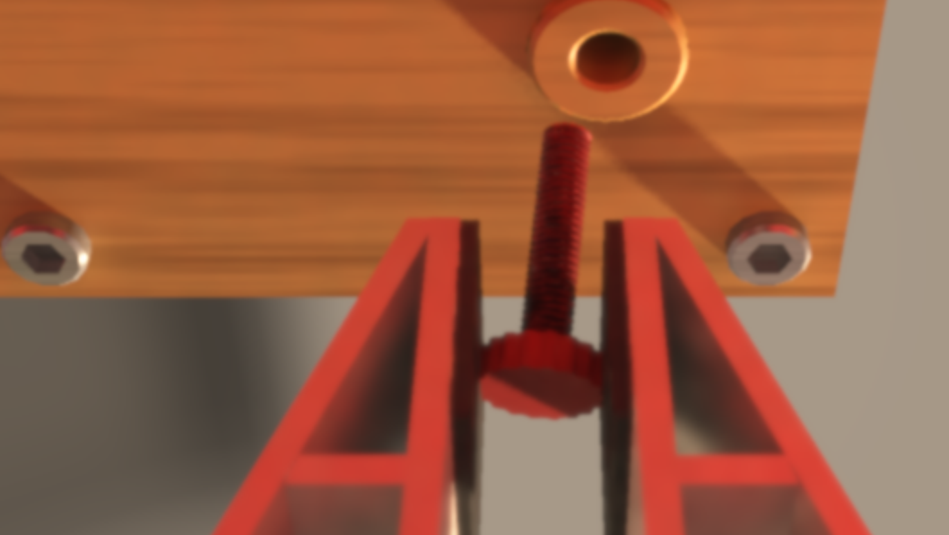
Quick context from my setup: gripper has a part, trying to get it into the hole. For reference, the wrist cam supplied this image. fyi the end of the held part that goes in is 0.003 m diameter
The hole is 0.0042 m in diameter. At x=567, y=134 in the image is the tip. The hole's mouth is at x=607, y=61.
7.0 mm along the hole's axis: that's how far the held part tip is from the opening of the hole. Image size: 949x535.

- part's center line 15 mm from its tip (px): x=543, y=361
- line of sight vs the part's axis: 57 degrees
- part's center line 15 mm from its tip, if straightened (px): x=570, y=311
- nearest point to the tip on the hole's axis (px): x=611, y=130

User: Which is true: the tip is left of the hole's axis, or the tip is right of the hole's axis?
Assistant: left

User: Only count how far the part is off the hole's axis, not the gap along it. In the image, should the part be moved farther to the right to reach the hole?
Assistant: Yes

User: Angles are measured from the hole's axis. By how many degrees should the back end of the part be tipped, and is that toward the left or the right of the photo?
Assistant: 6°, toward the right.

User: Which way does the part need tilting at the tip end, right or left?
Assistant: Left

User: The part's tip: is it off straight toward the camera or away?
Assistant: Toward, by 18°.

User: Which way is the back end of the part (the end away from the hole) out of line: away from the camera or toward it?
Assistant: Away from the camera
